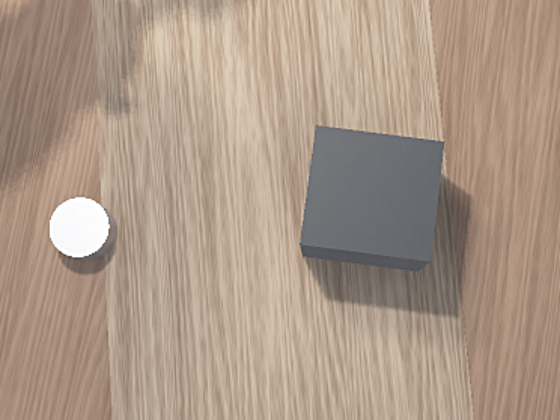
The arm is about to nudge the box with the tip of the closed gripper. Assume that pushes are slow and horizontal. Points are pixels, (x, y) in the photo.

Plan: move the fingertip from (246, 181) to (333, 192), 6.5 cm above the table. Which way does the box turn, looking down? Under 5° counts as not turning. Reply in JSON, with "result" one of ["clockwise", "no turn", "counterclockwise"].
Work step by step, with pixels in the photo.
In the photo, it goes mostly right.
The center of mass is at (369, 202). Projected to the push's height, it's at (371, 195).
The push's line passes through the center of mass.
Pushing right, through the center of mass, slides it with almost no turn.
Answer: {"result": "no turn"}
